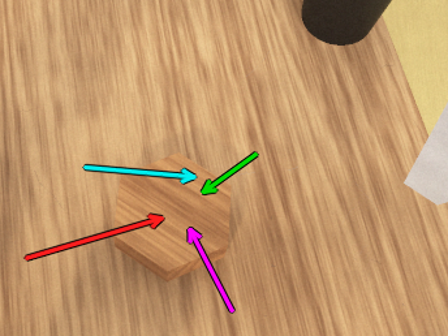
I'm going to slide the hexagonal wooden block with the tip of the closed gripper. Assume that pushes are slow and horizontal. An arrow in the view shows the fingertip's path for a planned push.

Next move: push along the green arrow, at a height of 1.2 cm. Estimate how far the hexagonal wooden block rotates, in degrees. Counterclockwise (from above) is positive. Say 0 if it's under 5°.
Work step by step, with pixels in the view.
The push goes from (255, 154) to (203, 191).
In the view, it goes mostly left.
The center of mass is at (172, 216).
The push's line passes through the center of mass.
Pushing left, through the center of mass, slides it with almost no turn.
Answer: 0
